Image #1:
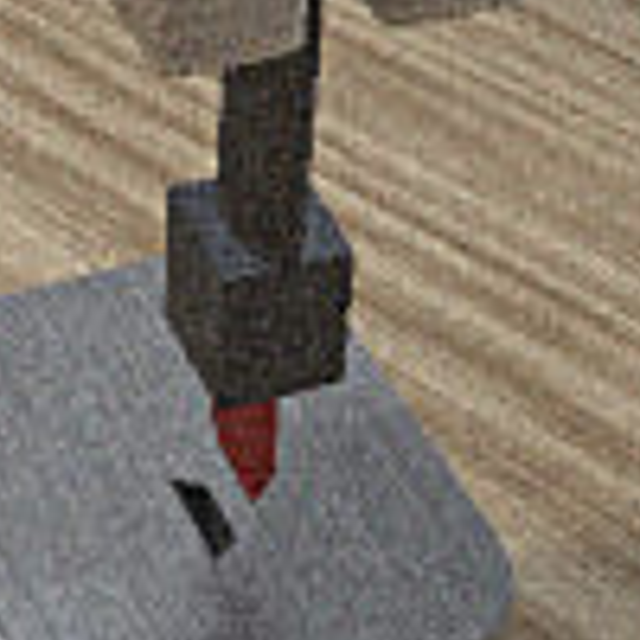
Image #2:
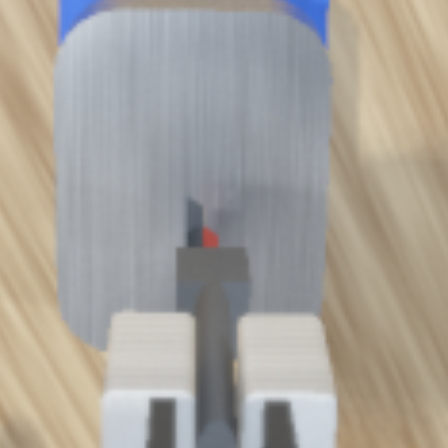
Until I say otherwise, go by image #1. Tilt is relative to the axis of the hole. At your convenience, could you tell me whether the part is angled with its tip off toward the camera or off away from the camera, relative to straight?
Away

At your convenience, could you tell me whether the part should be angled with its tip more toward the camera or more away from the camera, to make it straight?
Toward

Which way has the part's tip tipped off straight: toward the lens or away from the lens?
Away from the lens, by 2°.

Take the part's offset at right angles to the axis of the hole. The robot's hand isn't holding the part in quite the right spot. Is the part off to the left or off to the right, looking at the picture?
It's off to the right.

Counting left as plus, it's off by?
-3 mm

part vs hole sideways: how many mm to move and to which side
3 mm, left
